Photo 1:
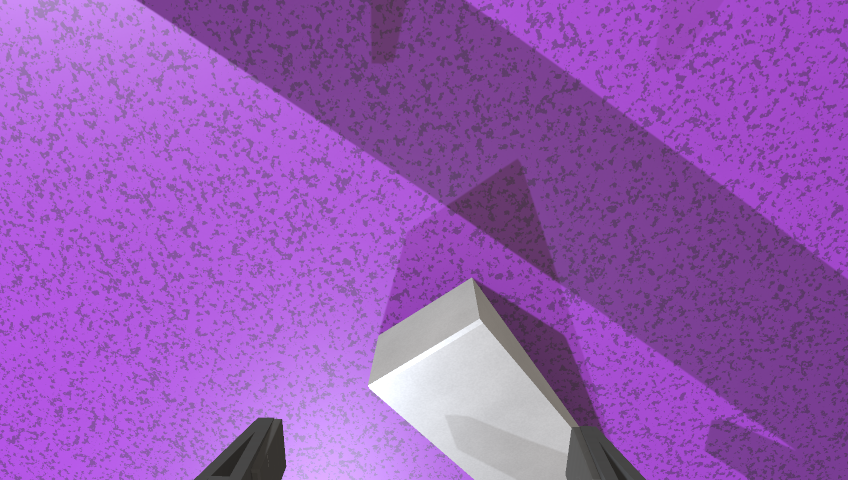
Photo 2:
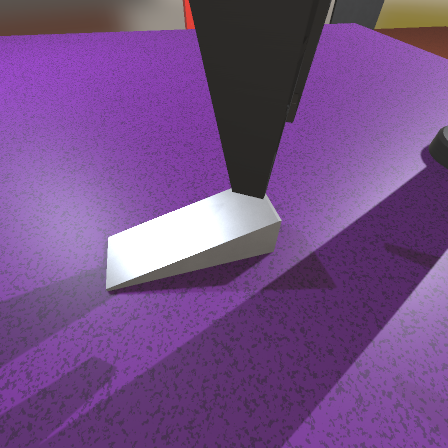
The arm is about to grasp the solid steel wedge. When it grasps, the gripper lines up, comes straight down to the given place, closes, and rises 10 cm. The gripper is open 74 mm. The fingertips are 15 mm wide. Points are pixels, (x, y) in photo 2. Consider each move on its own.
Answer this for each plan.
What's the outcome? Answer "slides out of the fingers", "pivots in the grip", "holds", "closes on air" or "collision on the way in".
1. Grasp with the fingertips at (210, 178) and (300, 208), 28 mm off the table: slides out of the fingers
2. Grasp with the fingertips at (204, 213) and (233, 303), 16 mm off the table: collision on the way in
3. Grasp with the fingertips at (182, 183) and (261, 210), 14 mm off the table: collision on the way in
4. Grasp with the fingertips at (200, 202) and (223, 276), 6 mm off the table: holds
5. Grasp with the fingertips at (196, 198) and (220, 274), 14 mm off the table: holds
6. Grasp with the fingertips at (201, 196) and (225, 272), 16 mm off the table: holds
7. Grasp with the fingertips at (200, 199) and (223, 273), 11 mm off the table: holds
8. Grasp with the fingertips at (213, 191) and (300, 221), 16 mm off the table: slides out of the fingers
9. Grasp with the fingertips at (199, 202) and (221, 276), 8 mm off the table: holds
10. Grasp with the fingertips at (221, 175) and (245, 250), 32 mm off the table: closes on air
